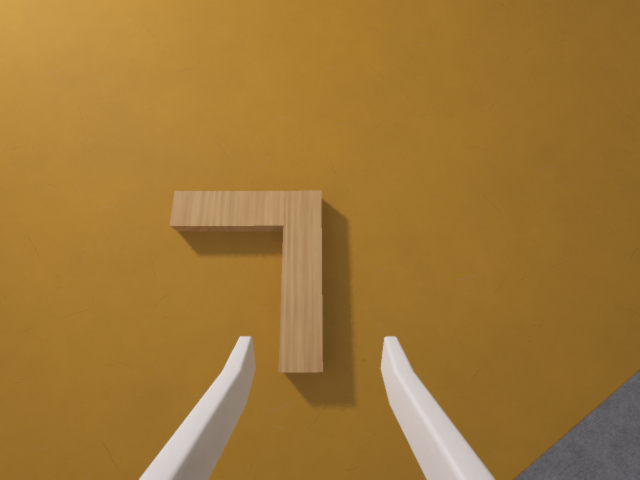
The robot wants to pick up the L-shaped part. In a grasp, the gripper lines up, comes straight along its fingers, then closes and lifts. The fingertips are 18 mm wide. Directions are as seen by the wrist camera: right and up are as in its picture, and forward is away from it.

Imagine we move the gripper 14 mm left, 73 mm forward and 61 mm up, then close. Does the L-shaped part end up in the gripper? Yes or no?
No

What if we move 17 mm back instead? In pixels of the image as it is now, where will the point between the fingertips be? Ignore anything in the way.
[318, 371]

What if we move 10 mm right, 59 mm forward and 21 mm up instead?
[334, 283]

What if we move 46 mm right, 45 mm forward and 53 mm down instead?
[399, 415]
